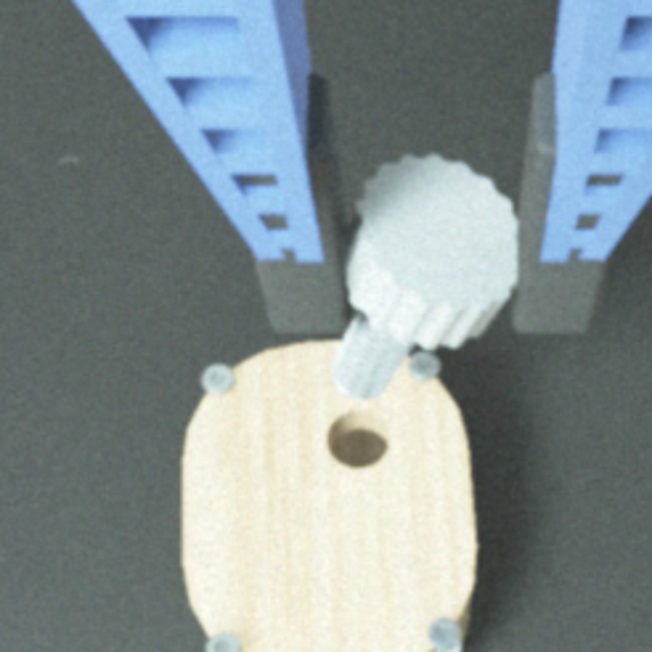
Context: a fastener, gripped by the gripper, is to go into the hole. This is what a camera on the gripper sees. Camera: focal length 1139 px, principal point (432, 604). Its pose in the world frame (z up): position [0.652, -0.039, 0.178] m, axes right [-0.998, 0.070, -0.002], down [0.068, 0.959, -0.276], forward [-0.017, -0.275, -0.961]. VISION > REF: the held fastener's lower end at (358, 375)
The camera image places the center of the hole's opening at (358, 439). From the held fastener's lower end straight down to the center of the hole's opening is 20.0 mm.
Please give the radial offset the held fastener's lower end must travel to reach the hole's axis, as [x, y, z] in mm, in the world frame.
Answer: [1.3, -0.1, 0.0]
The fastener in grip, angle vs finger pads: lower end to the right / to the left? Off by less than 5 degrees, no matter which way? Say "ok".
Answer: left
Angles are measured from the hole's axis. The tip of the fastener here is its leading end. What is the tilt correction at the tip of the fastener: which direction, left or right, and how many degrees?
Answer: Right, 20°
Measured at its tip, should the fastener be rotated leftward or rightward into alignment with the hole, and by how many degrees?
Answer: Rightward, 20°
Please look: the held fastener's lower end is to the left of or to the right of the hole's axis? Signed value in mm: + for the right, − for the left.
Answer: 1.3
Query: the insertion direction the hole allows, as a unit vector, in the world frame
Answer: [0.00, 0.00, -1.00]
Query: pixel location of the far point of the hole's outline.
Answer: (354, 409)
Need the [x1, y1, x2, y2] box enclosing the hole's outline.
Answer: [326, 409, 390, 469]
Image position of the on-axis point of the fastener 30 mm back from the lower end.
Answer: (439, 239)
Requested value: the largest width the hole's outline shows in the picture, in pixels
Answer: 65 px
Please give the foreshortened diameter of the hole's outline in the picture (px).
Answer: 59 px
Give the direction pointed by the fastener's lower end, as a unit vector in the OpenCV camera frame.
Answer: [-0.35, 0.30, 0.89]
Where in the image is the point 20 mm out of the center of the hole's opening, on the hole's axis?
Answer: (348, 375)
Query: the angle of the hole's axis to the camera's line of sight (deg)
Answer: 25 degrees
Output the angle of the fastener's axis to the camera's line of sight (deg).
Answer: 34 degrees
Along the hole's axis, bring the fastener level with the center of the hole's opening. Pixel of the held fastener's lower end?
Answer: (367, 438)
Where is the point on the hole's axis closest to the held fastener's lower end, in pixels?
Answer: (348, 375)
